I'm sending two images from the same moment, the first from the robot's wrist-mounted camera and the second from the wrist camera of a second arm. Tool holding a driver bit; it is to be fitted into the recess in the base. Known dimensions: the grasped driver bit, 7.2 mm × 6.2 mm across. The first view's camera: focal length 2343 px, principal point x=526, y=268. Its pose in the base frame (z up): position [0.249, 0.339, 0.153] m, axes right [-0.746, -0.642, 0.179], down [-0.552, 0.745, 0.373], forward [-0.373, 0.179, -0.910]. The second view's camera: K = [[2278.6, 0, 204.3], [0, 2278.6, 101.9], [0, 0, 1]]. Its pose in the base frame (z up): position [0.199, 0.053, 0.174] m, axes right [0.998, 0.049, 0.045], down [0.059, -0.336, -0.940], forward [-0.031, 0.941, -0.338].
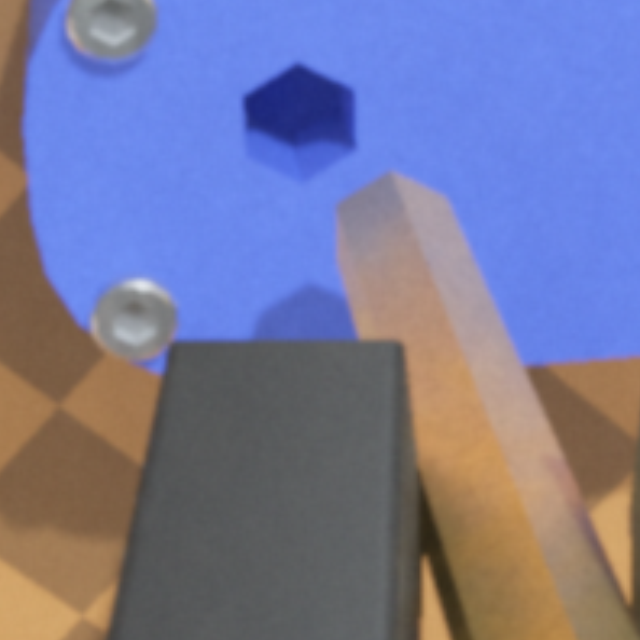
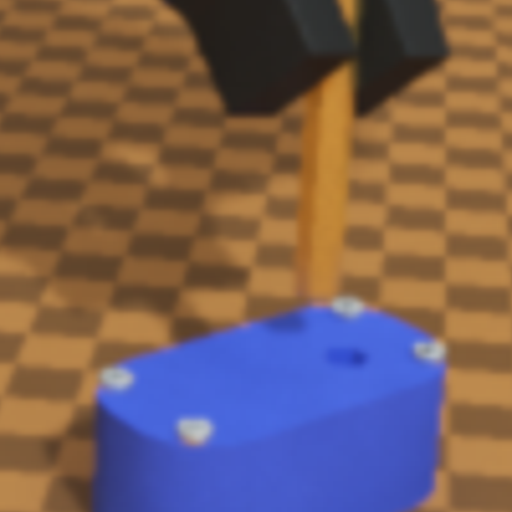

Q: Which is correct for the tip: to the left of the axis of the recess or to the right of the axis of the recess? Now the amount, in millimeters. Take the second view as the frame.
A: 4.9 mm left
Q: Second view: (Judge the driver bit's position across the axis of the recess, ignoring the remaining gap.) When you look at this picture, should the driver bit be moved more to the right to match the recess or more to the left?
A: right
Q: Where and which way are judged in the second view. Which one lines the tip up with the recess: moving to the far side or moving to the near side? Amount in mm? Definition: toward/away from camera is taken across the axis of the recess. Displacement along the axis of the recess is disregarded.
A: 0.6 mm to the far side
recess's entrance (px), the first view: x=300, y=123
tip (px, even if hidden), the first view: x=390, y=227
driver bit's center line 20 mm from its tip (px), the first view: x=445, y=373
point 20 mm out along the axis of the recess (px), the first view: x=335, y=246
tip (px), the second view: x=316, y=294
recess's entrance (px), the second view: x=344, y=357
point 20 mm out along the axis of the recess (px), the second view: x=353, y=236
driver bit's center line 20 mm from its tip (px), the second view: x=324, y=170
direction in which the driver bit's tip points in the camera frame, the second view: [-0.04, 0.94, 0.34]
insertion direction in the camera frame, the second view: [-0.04, 0.94, 0.34]
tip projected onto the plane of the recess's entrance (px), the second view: x=312, y=356
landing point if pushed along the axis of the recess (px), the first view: x=368, y=165
